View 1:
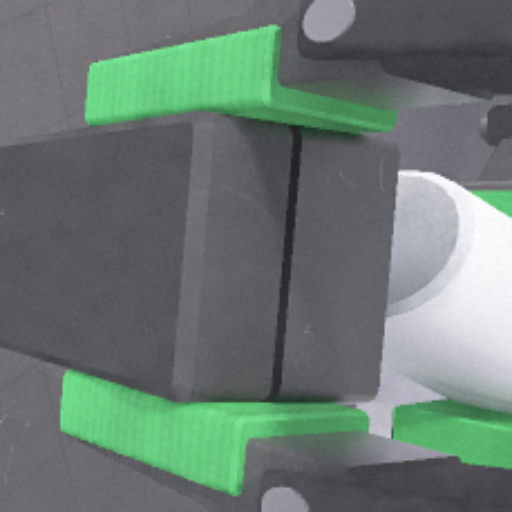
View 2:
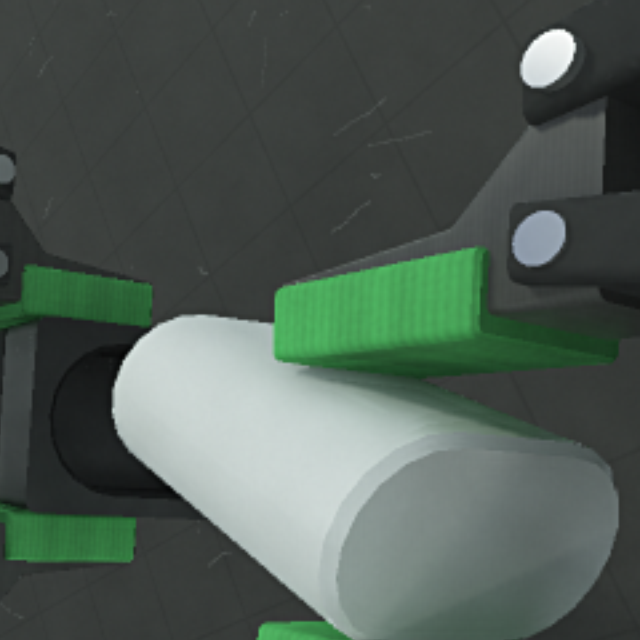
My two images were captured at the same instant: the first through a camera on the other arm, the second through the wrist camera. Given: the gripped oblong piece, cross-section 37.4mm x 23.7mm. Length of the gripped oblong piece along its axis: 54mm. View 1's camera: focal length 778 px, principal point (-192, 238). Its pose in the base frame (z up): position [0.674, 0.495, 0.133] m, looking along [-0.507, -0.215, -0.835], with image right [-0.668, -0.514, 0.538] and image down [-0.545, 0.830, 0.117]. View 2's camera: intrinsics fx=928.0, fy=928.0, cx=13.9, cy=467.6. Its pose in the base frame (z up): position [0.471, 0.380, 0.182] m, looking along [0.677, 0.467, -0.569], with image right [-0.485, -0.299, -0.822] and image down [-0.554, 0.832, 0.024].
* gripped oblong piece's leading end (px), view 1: (333, 239)
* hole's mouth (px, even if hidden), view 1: (230, 259)
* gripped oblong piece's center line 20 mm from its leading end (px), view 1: (416, 285)
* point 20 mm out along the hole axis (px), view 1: (330, 267)
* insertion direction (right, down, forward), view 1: [-0.95, -0.07, -0.31]
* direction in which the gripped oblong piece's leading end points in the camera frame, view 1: [-0.88, -0.38, -0.30]
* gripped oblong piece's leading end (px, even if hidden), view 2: (222, 395)
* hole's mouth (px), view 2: (156, 423)
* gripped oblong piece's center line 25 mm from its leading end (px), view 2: (318, 452)
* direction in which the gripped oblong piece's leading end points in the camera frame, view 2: [-0.30, -0.36, 0.88]
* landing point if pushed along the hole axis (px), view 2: (158, 397)
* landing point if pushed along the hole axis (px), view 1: (232, 229)

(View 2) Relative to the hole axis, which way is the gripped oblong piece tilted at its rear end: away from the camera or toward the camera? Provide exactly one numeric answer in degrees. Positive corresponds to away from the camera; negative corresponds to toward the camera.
-2

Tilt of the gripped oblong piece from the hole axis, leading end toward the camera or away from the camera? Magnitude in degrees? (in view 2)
away, 2°

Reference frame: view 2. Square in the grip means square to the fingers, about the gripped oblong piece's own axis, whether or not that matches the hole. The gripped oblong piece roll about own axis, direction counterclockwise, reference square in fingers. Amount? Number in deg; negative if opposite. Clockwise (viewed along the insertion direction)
0
